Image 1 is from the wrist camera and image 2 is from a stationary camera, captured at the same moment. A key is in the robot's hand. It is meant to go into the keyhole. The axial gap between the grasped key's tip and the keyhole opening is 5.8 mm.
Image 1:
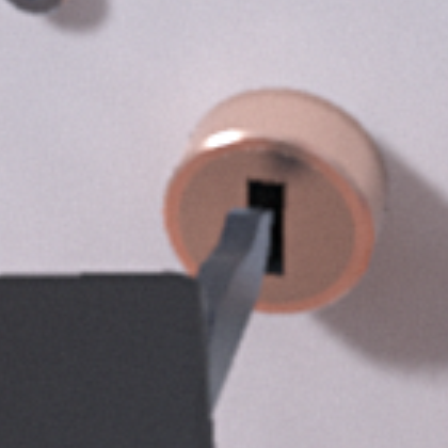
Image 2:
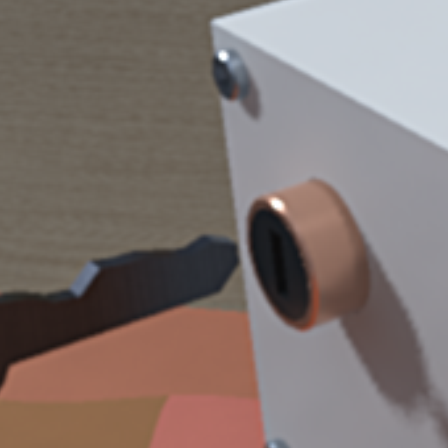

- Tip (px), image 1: [252, 223]
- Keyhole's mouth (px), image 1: [265, 227]
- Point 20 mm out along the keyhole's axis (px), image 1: [206, 373]
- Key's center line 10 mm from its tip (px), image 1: [222, 295]
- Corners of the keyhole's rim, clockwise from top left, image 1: [247, 177], [286, 182], [284, 276], [245, 271]
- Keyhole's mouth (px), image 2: [279, 264]
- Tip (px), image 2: [233, 249]
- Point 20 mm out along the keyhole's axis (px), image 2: [128, 317]
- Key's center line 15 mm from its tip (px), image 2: [118, 288]
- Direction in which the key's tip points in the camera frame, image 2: [0.81, -0.28, 0.51]
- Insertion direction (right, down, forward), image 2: [0.81, -0.28, 0.51]
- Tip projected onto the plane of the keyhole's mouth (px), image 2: [276, 235]
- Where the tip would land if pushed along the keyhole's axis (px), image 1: [268, 184]
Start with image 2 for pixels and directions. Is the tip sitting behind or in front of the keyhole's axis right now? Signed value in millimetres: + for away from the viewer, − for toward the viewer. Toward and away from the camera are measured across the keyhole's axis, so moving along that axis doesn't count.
-2.0
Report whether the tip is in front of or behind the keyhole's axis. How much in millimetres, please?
2.0 mm in front
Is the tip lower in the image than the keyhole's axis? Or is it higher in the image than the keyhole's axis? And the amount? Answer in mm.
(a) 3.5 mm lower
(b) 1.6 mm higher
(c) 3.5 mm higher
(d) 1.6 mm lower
c
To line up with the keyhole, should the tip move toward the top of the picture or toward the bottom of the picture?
Down
